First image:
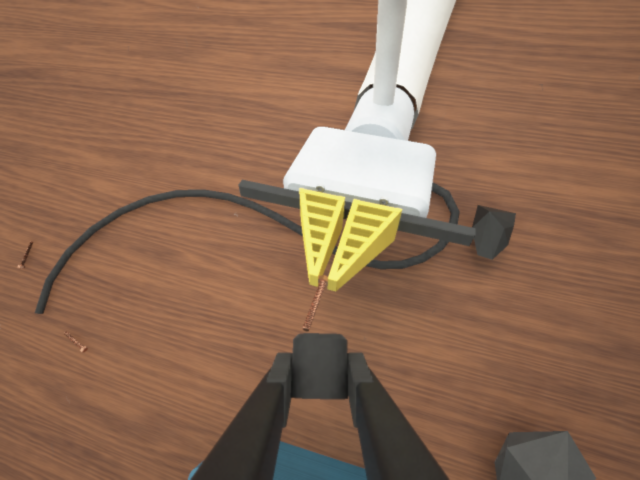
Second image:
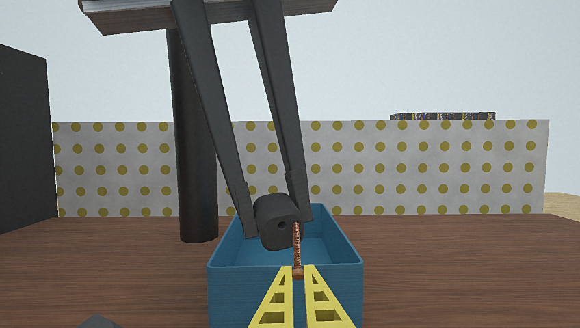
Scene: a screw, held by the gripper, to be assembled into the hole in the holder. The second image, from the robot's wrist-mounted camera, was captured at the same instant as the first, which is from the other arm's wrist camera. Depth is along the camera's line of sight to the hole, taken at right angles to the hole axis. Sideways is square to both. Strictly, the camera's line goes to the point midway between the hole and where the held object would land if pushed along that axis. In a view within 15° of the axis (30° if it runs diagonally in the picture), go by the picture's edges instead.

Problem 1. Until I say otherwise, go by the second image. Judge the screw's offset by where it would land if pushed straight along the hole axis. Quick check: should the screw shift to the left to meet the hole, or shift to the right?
It should shift to the left.
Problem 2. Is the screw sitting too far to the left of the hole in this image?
No
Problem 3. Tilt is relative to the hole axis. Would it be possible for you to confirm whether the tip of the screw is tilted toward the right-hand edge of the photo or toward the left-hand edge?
It is tilted toward the right-hand edge.
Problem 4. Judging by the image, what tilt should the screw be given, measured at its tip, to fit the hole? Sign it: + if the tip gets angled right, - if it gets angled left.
-21°
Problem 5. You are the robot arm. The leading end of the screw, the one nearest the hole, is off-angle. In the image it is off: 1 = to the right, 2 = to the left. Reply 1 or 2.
1
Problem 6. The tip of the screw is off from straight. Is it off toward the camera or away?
toward
